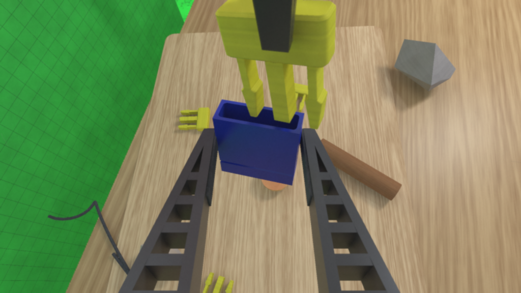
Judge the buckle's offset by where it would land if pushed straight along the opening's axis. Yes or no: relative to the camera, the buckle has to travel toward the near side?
No
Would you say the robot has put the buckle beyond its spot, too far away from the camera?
No
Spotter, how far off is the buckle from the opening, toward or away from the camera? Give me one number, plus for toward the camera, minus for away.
+2.0 mm
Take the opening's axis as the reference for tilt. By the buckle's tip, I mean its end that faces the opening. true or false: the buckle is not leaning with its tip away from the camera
true
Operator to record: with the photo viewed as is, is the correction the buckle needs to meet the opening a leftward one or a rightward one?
Leftward
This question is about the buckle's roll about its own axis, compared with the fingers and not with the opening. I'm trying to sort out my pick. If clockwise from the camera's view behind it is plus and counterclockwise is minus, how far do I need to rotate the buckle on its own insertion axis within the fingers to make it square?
-11°
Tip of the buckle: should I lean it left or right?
Left.
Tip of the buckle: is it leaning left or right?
Right.
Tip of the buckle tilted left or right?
Right
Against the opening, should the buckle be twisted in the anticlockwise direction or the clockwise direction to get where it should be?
anticlockwise
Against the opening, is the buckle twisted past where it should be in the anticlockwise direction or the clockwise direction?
clockwise
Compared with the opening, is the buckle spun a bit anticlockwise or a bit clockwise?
clockwise
